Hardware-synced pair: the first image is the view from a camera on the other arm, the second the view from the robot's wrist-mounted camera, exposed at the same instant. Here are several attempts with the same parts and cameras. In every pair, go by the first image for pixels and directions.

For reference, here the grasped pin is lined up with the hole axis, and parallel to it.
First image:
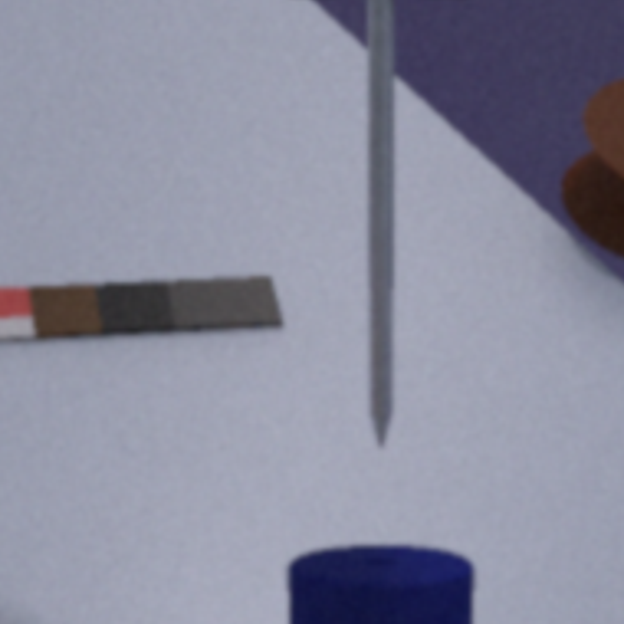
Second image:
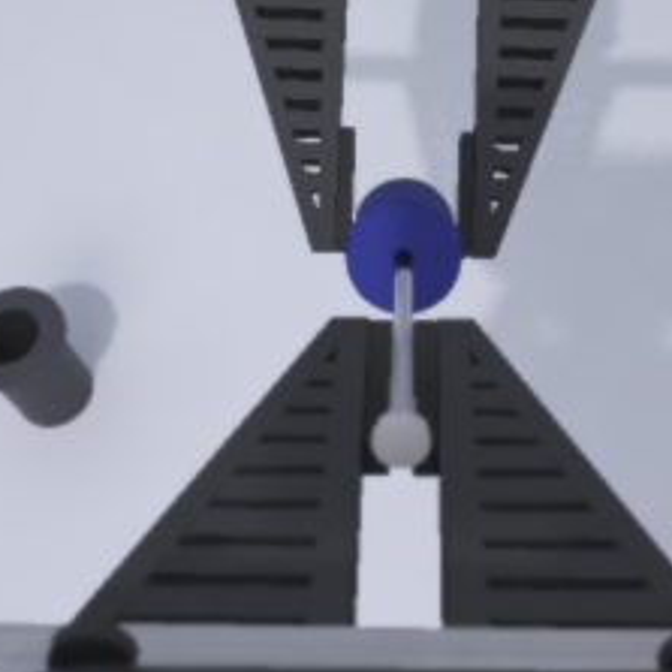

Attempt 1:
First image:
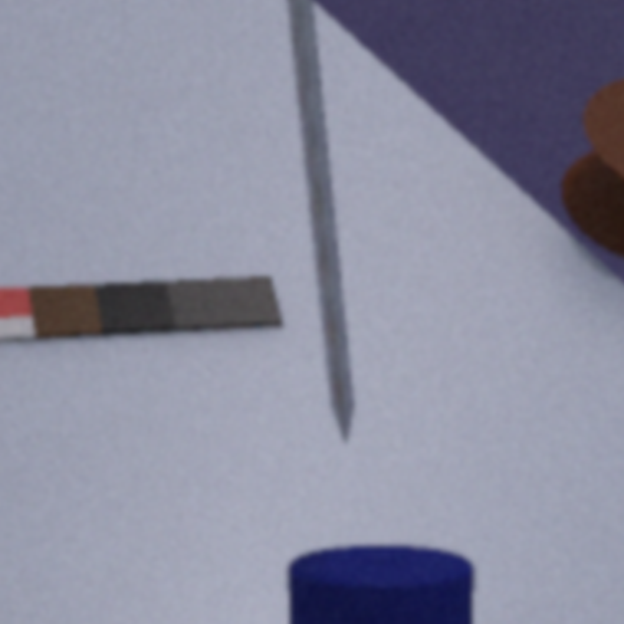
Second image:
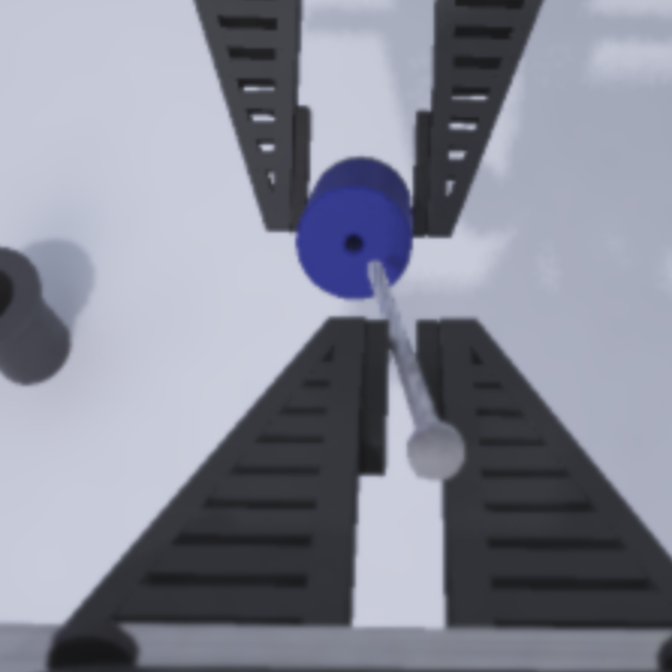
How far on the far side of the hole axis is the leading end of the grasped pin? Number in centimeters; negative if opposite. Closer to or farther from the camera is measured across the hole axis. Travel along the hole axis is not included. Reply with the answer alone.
+0.01

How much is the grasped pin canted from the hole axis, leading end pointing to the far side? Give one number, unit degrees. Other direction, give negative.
+1

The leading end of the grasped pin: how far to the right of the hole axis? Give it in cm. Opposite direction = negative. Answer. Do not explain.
-0.28

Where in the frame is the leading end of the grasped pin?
[346, 442]

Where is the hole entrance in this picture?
[380, 561]

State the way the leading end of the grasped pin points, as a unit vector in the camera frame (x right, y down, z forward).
[0.10, 0.95, 0.29]

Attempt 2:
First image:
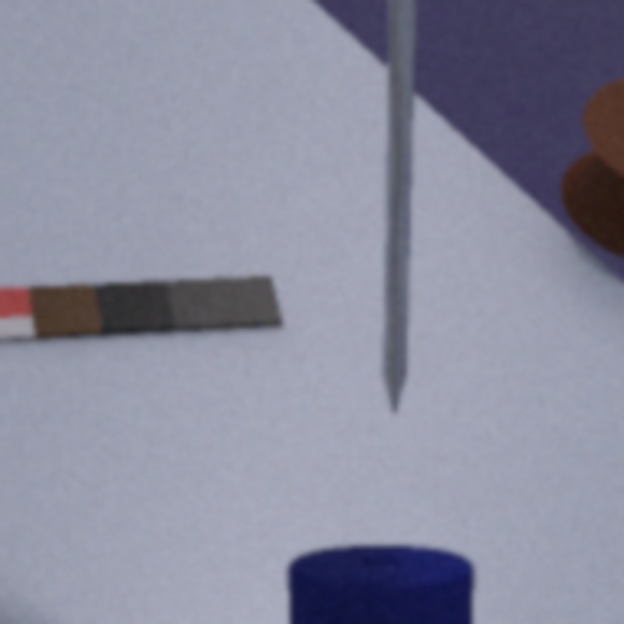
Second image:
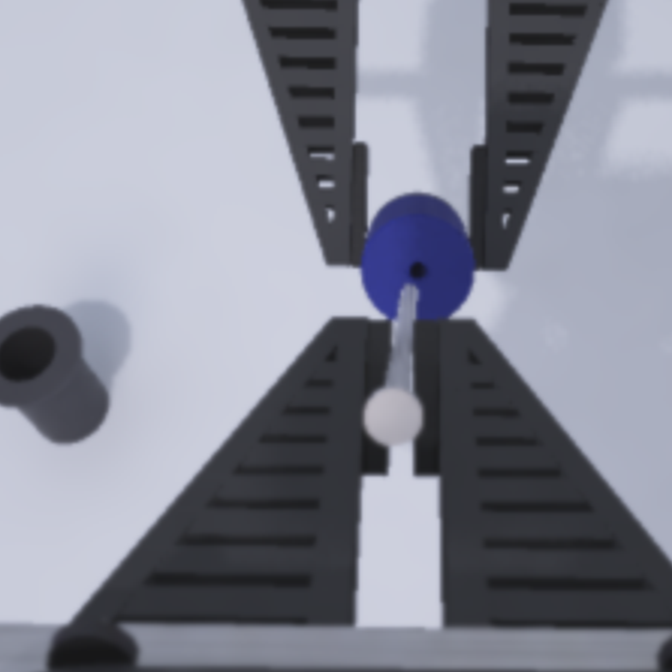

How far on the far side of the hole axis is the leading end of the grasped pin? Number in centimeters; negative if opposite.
0.00

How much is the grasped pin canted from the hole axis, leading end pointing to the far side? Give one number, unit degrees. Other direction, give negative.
+3

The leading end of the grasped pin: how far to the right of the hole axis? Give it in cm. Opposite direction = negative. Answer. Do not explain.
+0.10

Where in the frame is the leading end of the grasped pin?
[393, 412]

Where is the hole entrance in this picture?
[380, 561]

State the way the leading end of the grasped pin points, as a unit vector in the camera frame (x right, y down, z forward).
[-0.02, 0.95, 0.32]

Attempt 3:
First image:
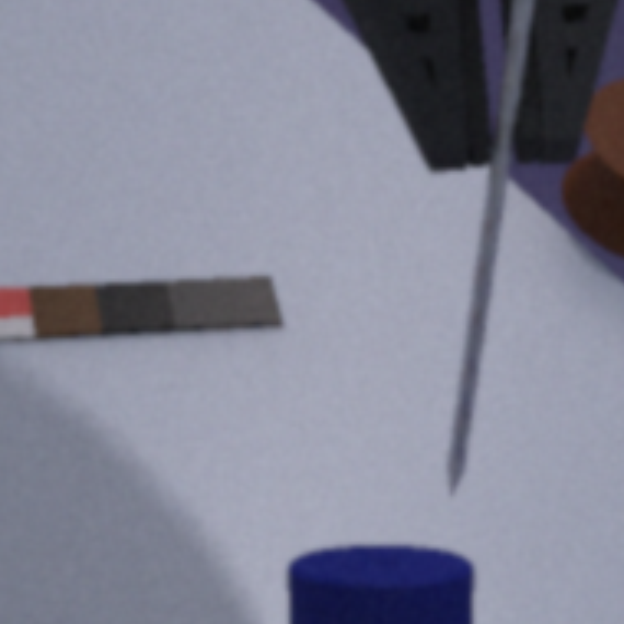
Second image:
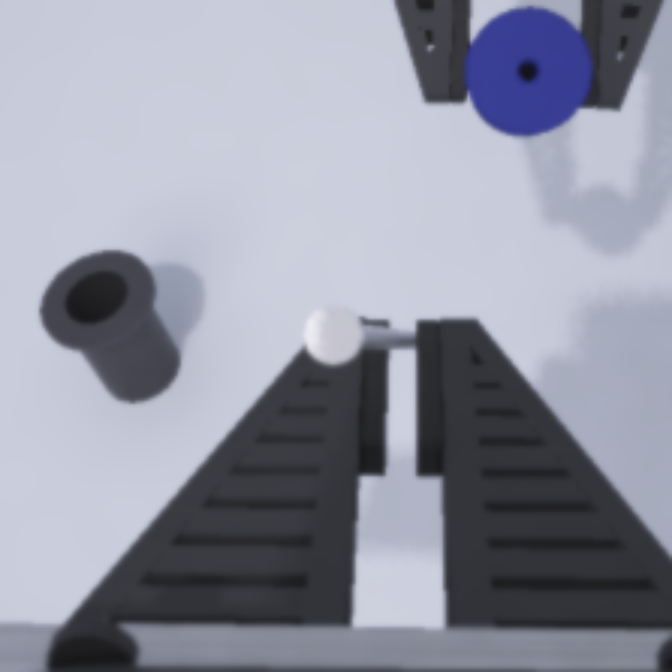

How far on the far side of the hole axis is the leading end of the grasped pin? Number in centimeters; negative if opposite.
+3.37

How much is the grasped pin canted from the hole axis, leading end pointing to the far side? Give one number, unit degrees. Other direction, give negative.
+9

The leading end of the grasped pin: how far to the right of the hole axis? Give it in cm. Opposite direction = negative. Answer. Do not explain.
+0.65

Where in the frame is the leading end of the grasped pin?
[451, 495]

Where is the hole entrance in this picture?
[380, 561]

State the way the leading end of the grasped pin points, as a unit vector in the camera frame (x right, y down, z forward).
[-0.12, 0.90, 0.42]

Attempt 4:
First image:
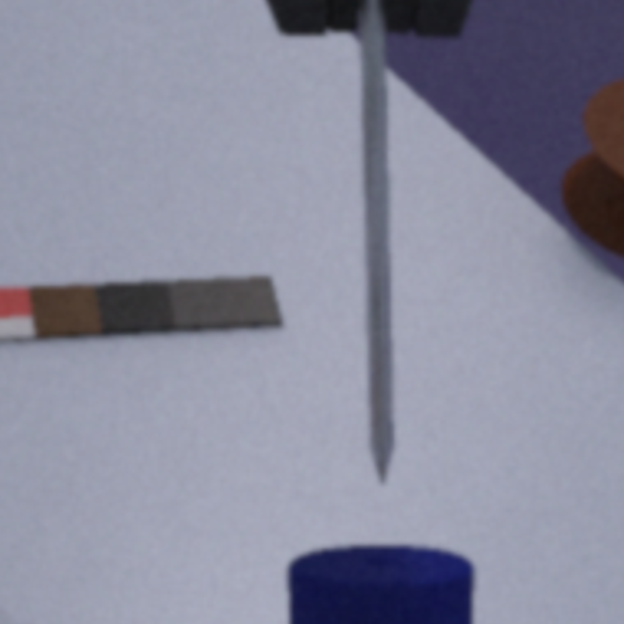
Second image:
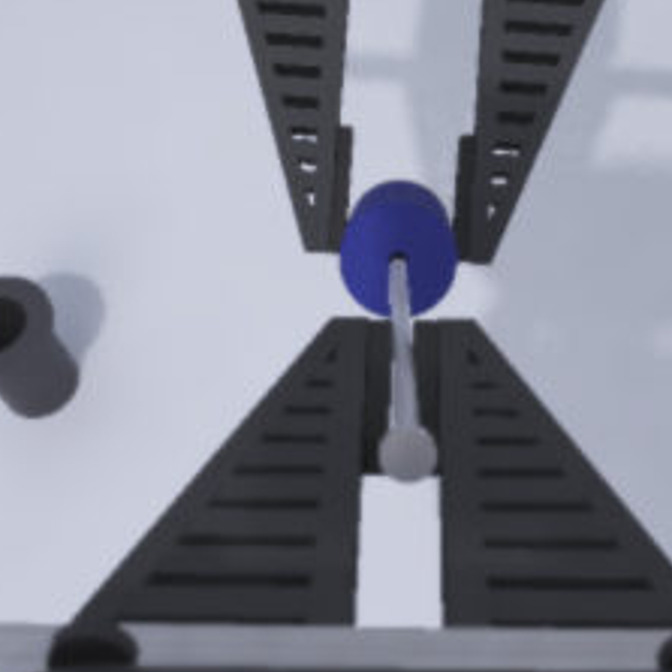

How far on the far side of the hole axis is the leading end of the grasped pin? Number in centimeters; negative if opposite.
-0.13

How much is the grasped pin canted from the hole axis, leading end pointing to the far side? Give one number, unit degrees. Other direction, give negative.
-2

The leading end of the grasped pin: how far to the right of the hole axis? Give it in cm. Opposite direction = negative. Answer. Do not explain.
+0.01

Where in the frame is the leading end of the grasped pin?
[382, 483]

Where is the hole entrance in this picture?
[380, 561]

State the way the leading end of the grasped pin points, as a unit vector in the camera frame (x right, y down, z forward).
[0.02, 0.97, 0.23]

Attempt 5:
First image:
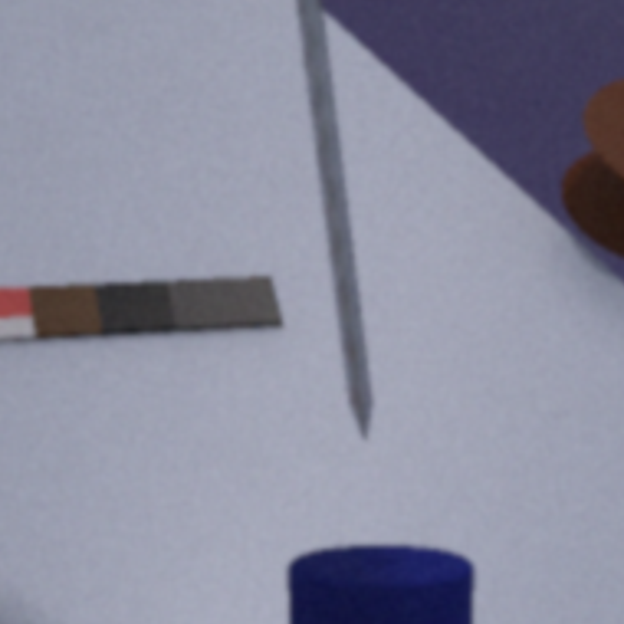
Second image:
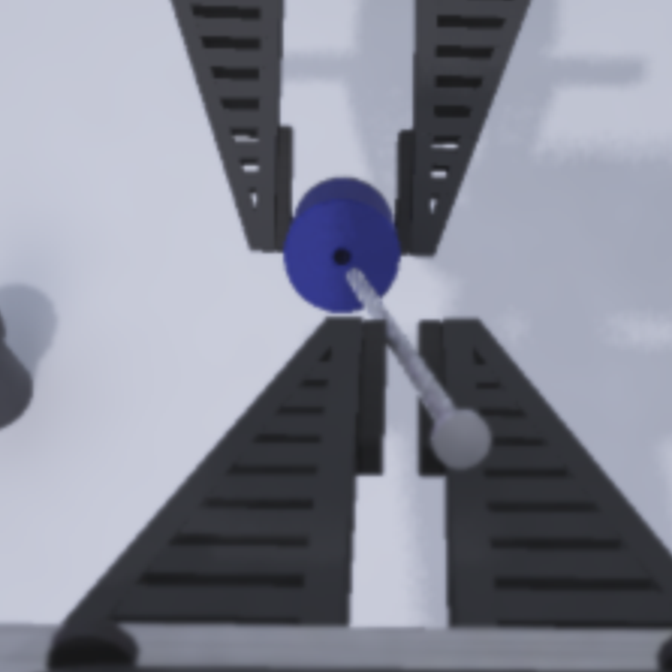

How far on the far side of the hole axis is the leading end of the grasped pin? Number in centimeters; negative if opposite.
-0.01

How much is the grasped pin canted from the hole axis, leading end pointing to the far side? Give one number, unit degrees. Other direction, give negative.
0

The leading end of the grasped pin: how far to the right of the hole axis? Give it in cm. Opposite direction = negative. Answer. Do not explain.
-0.12

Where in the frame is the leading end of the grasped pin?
[365, 440]

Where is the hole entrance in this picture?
[380, 561]

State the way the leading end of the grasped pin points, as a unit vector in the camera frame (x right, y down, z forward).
[0.13, 0.95, 0.27]
